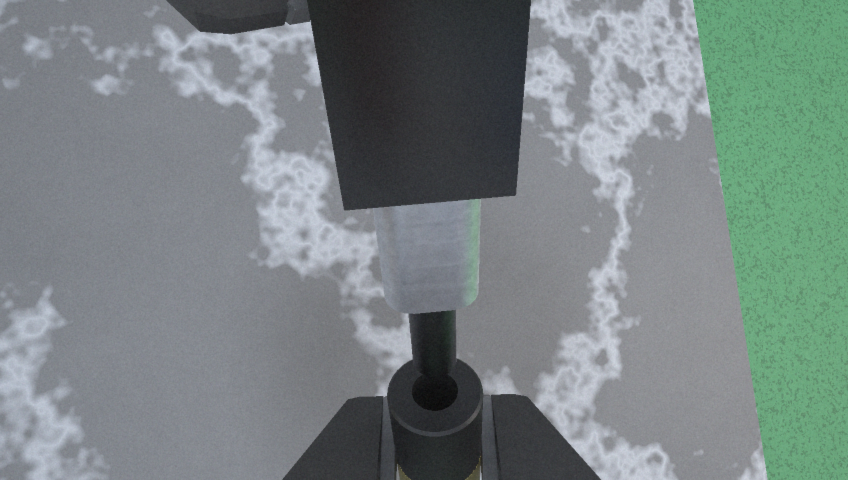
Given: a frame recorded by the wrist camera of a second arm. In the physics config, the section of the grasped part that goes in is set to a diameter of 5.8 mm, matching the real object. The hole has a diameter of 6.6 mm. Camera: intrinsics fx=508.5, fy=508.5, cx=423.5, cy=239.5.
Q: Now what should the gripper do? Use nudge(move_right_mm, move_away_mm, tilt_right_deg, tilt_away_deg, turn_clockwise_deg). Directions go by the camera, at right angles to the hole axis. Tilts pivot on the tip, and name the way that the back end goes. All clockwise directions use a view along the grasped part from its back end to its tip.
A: nudge(-0.2, -0.1, 0, 0, 0)
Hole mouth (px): [434, 390]
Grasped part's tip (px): [434, 360]
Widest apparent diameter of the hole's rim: 46 px
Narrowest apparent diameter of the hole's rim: 39 px
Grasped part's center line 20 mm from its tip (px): [428, 243]
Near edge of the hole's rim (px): [435, 410]
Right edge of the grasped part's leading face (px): [456, 359]
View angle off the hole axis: 35°
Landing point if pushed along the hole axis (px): [436, 389]
